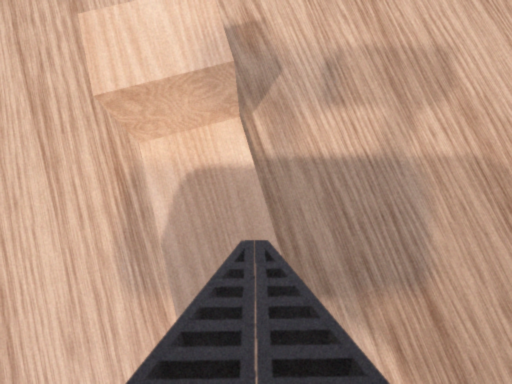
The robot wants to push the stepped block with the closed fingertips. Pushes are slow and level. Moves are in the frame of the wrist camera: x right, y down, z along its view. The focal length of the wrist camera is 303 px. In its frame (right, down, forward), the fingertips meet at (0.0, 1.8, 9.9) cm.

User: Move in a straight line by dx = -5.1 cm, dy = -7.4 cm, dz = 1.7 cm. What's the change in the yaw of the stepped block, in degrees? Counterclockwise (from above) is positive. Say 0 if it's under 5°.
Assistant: 0
